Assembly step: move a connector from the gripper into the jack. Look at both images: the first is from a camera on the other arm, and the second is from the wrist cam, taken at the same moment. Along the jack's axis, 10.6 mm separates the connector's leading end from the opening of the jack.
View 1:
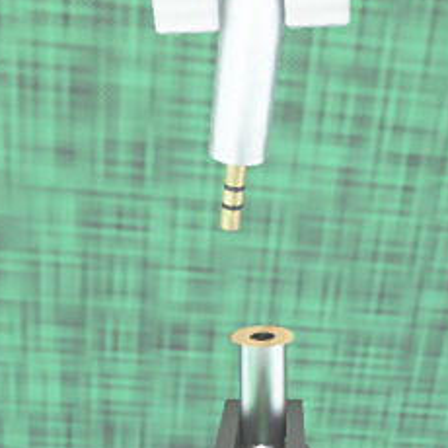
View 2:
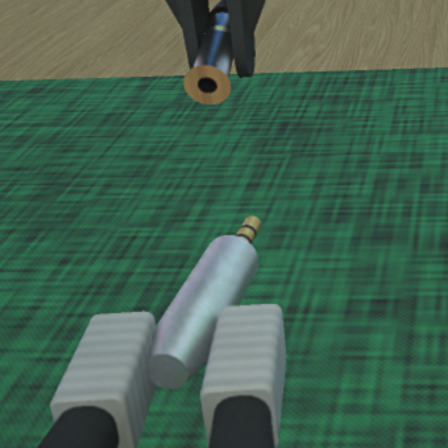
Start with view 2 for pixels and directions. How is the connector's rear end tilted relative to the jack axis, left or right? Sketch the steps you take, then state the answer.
Tip at (253, 222)
30 mm back along its center line: (203, 308)
If it were straight, that would be at (233, 343)
The difference has a component of 37.2 px left
At about 6.06 px/mm, that's 37.2 / 6.06 = 6.1 mm
Its rear end leans asin(6.1 / 30) = 12° that way, so its tip points right
Answer: Left
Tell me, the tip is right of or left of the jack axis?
Right
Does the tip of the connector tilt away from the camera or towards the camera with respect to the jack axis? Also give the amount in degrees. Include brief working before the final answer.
If it were straight, the connector would be seen about 44° from end-on
It's seen about 33° from end-on
Its rear end leans 44 - 33 = 11° towards the camera, so its tip points away from the camera
Answer: Away, 11 degrees
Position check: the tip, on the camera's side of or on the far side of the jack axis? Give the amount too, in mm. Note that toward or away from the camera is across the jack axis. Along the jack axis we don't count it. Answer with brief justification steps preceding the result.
View 2: tip at (253, 222), jack at (207, 85)
View 1: tip at (229, 228), jack at (262, 336)
Let g be the gap along the axis, d the offset away from view 2's camera, and s the offset to the right in view 2
s ≈ 14.3 mm
In view 2 it looks 23.6 mm out along the axis: 0.57 g + 0.82 d - 0.07 s = 23.6
In view 1 it looks 18.8 mm out along the axis: 0.94 g + 0.32 d + 0.12 s = 18.8
Solving: g = 10.4 mm, d = 22.8 mm
Answer: Far side, 22.8 mm
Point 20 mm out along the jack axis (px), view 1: (261, 199)
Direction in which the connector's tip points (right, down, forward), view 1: [-0.14, 0.91, 0.40]
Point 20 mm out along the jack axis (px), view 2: (188, 149)
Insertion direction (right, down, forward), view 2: [-0.03, -0.61, 0.79]
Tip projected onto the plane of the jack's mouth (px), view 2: (259, 187)
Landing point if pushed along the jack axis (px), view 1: (230, 286)
